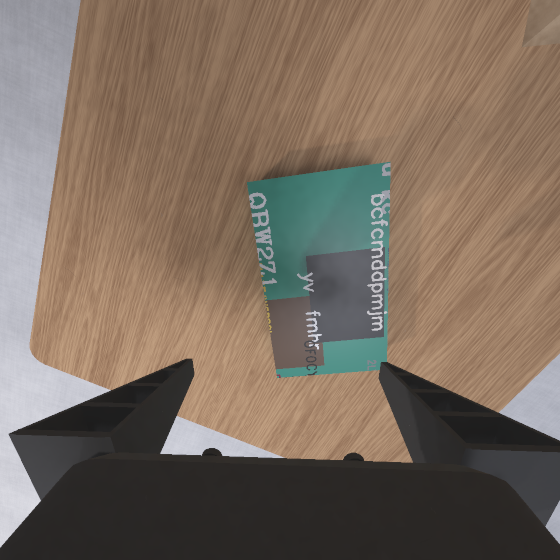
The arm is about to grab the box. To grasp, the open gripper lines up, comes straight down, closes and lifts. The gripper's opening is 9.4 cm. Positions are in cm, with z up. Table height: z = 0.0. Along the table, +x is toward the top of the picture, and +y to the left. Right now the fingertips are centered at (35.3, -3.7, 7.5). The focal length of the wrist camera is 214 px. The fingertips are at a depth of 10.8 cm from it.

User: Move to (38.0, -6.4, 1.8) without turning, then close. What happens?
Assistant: It's held firmly, and lifts cleanly.

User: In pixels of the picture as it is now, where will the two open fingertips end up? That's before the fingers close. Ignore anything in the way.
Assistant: (258, 283) and (390, 284)
